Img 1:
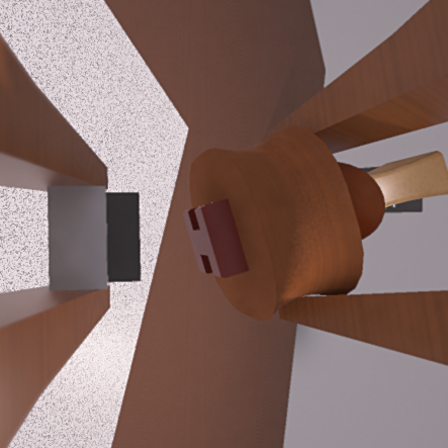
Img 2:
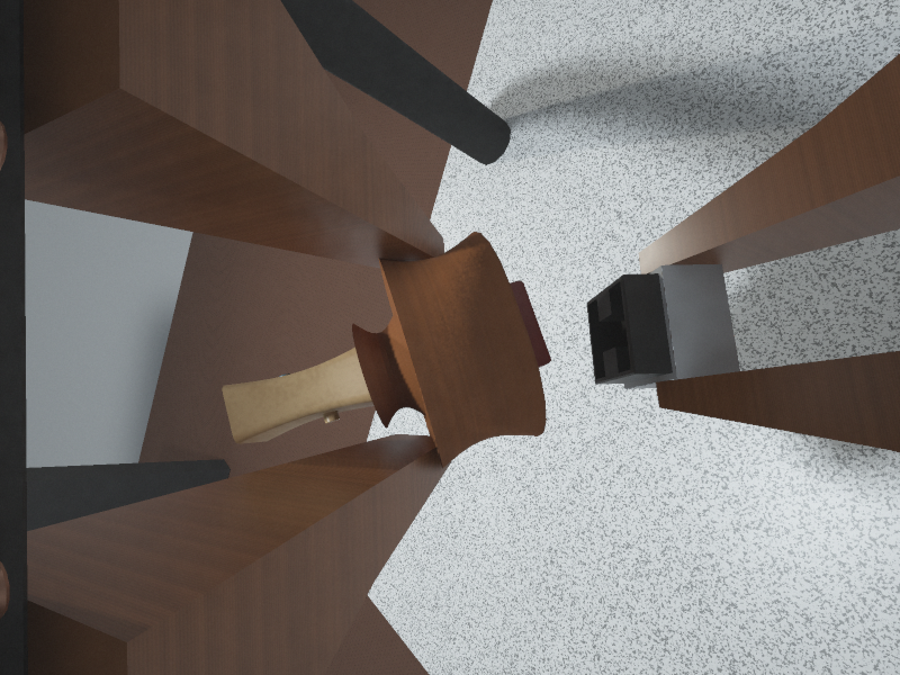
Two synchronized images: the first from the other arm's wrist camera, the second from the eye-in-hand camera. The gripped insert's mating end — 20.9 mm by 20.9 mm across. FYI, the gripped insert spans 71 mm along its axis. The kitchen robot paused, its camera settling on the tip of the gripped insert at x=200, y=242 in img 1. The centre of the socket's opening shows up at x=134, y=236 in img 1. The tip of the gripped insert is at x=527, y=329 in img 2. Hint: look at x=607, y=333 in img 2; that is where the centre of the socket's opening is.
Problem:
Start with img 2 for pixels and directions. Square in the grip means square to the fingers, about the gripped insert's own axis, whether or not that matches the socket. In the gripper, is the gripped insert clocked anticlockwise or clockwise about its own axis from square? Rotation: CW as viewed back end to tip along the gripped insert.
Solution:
Anticlockwise
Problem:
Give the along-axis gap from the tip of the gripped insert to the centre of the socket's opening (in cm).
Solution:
2.02 cm
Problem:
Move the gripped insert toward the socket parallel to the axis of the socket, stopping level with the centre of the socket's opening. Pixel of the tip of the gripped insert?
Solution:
x=603, y=327
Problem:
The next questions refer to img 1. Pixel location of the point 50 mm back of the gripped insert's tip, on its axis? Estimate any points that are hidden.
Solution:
x=352, y=196
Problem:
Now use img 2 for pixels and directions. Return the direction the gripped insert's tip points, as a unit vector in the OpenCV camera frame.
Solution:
[0.95, -0.29, 0.13]
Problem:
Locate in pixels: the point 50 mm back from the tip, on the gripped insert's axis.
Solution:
x=336, y=388
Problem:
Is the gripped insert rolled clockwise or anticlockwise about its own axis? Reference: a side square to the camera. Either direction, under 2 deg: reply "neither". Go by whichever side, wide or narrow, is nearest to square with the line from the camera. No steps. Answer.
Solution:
Anticlockwise
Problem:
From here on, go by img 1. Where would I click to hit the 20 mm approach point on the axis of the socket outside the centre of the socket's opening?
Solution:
x=201, y=235
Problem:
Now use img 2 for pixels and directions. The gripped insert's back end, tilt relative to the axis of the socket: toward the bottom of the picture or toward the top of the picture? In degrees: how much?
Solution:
Down, 15 deg
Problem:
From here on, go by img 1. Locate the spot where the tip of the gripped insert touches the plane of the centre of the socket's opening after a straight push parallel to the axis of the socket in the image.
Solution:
x=133, y=244
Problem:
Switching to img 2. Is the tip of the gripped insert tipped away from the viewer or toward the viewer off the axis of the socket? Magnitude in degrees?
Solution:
Away, 3 deg
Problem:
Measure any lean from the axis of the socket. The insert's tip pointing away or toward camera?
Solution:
away
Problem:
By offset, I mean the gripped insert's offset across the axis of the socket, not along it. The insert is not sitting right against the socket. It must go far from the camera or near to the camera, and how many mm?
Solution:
Near to the camera, by 2.0 mm.
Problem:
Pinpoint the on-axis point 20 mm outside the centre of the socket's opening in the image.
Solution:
x=530, y=336
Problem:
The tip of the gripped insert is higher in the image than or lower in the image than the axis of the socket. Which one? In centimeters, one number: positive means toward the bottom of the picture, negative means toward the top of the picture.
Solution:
-0.18
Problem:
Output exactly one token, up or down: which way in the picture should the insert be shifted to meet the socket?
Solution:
down
